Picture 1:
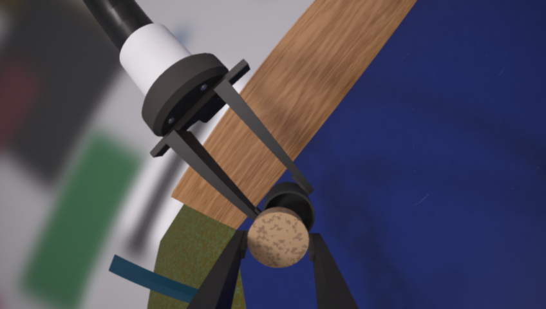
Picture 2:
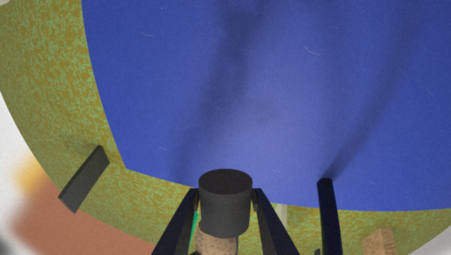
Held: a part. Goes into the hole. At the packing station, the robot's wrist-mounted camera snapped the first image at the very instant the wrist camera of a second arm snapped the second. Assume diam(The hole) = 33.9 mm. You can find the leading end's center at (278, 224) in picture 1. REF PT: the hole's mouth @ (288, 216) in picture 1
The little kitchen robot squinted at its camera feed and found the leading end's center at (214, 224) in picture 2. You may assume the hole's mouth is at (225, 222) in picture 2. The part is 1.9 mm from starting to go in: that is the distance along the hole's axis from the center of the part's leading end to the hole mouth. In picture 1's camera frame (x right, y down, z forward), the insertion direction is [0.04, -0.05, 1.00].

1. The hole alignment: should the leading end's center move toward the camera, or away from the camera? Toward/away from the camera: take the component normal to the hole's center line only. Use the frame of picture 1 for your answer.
toward
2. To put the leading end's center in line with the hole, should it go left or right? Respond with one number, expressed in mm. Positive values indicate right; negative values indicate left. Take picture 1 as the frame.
6.6
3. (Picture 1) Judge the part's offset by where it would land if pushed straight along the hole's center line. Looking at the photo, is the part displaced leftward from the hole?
Yes
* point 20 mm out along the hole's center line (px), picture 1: (289, 226)
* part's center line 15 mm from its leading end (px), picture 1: (278, 232)
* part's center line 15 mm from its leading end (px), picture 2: (215, 237)
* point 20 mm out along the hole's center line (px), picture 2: (225, 239)
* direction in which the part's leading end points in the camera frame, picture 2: [0.00, -0.97, -0.23]
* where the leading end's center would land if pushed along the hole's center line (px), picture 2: (214, 222)
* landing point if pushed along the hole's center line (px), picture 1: (278, 223)
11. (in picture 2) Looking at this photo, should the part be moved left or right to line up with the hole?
It should be moved right.
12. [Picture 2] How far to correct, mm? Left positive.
-8.2 mm
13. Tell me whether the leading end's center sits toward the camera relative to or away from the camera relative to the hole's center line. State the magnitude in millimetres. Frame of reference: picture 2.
0.3 mm toward
